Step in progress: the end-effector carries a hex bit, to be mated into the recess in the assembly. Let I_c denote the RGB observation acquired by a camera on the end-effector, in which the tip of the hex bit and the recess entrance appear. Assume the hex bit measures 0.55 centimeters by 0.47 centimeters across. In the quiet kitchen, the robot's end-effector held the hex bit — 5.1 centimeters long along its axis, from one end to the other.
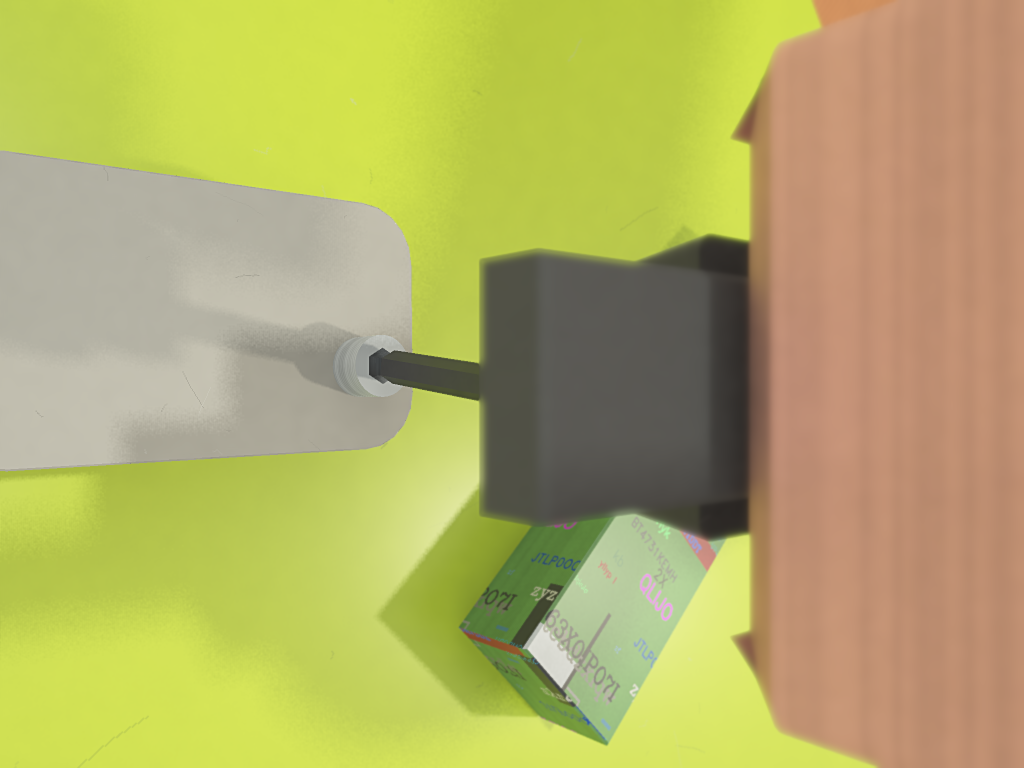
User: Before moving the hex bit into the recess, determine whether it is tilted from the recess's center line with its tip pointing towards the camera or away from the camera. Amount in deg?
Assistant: Towards, 1°
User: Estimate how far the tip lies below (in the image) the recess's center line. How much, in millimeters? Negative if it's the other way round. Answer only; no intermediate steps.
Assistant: 0.2
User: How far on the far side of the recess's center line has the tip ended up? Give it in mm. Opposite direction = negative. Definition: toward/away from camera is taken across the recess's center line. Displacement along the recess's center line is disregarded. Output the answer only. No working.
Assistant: 0.6
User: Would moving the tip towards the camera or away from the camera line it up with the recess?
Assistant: Towards
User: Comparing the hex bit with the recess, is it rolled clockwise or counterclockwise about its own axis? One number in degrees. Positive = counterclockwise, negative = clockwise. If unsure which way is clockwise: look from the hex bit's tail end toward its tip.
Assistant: 0
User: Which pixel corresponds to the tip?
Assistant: [392, 366]
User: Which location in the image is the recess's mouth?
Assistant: [382, 365]
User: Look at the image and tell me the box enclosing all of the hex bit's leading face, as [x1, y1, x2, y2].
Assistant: [379, 351, 404, 382]
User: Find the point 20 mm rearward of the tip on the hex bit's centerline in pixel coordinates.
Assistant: [468, 380]
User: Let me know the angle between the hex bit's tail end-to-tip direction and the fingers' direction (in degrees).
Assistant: 7°
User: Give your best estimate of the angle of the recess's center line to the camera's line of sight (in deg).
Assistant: 31°
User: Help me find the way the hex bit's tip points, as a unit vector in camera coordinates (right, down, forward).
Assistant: [-0.66, -0.12, 0.74]
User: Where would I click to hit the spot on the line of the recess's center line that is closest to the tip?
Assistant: [388, 365]
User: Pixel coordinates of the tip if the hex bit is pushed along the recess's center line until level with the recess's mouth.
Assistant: [386, 367]
